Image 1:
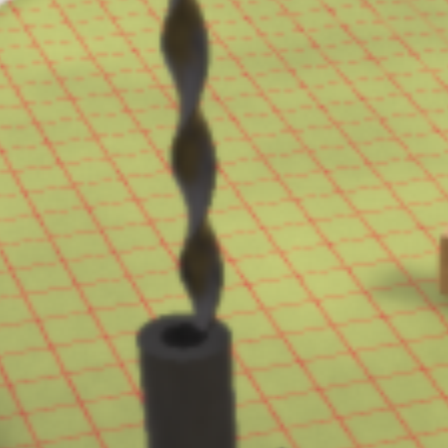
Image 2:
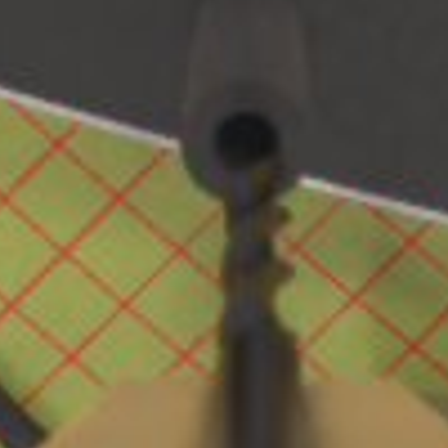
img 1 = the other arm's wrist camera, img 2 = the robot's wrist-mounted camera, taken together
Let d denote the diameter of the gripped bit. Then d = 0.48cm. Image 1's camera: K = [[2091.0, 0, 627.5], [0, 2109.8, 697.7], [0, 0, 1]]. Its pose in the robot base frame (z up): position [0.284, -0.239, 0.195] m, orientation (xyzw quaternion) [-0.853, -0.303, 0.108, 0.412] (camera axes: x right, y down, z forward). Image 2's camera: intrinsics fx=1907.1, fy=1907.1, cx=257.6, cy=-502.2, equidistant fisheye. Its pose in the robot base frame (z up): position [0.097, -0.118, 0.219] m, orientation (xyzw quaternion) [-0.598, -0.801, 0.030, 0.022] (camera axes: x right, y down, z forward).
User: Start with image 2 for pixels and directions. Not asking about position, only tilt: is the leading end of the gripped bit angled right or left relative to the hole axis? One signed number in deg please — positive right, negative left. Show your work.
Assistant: Leading end at (258, 178)
30 mm back along its center line: (258, 317)
If it were straight, that would be at (258, 317)
The difference has a component of 0.0 px right
At about 17.16 px/mm, that's 0.0 / 17.16 = 0.0 mm
Its back end leans asin(0.0 / 30) = 0° that way
=> 0

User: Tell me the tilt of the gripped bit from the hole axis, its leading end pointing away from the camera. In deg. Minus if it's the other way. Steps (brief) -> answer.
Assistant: Leading end at (258, 178)
30 mm back along its center line: (258, 317)
If it were straight, that would be at (258, 317)
The difference has a component of 0.0 px away from the camera
At about 15.61 px/mm, that's 0.0 / 15.61 = 0.0 mm
Its back end leans asin(0.0 / 30) = 0° that way
=> 0

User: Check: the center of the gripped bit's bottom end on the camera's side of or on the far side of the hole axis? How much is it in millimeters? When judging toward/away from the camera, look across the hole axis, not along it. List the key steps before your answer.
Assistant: Image 2: leading end at (258, 178), hole at (246, 144)
Image 1: leading end at (204, 319), hole at (184, 335)
Let g be the gap along the axis, d the offset away from image 2's camera, and s the offset to the right in image 2
s ≈ 0.9 mm
In image 2 it looks 2.6 mm out along the axis: 0.26 g + 0.97 d - 0.01 s = 2.6
In image 1 it looks 1.6 mm out along the axis: 0.87 g - 0.27 d + 0.42 s = 1.6
Solving: g = 2.1 mm, d = 2.1 mm
=> far side, 2.1 mm

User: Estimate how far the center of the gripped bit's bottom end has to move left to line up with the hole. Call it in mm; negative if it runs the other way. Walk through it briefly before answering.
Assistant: Leading end at (258, 178), hole at (246, 144)
Gap along the axis ≈ 2.1 mm
Pushed straight in, it lands at (258, 170)
Its miss has a component of 12.2 px right
Scale that way ≈ 13.43 px/mm
Offset = 12.2 / 13.43 = 0.9 mm
=> 0.9
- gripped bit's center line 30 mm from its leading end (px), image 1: (184, 43)
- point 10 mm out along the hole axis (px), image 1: (177, 250)
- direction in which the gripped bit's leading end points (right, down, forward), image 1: [-0.07, 0.77, 0.64]
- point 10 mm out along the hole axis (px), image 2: (245, 180)
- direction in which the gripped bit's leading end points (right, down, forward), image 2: [0.00, 0.08, 1.00]
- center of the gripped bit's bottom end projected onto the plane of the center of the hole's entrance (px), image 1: (205, 336)
